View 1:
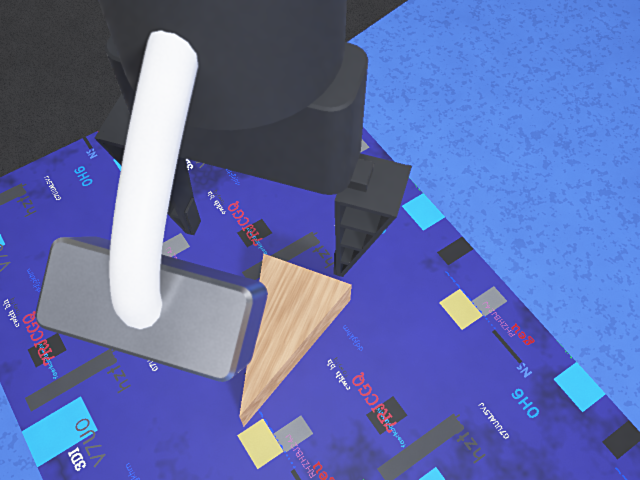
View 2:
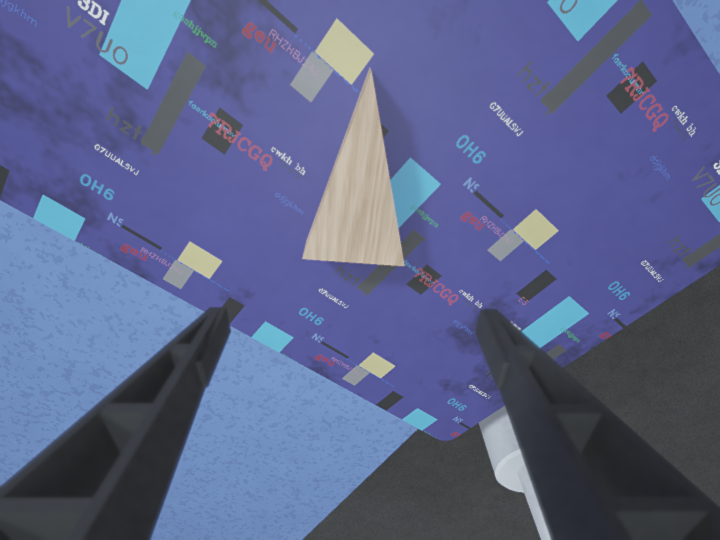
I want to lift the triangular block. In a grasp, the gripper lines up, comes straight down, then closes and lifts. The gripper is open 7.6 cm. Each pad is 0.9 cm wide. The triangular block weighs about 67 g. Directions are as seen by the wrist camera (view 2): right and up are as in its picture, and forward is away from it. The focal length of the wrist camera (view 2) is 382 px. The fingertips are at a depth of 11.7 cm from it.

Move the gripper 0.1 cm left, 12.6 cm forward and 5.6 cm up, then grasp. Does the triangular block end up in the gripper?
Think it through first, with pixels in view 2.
Open fingertips: (296, 205) and (415, 206)
Their height above the table: 2.4 cm
Way in: clear.
The fingers overlap it by 0.3 cm from their tips.
Width at the pads: 4.8 cm
Once gripped, the pads press on it about 15° from head-on.
Weight: about 67 g
Center of mass: (358, 201), 0.1 cm horizontally from the middle of where it's gripped
The pads can hold that.
Answer: Yes.

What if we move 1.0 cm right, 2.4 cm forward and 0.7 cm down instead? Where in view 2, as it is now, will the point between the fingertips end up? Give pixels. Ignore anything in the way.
(382, 329)

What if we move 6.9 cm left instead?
(129, 320)

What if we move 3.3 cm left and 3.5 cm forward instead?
(271, 308)

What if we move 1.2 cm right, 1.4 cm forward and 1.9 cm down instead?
(388, 370)

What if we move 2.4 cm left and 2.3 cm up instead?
(274, 245)

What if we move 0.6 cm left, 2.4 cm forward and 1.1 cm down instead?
(338, 341)

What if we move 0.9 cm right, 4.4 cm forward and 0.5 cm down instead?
(376, 318)

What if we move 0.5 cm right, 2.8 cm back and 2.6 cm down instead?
(374, 448)
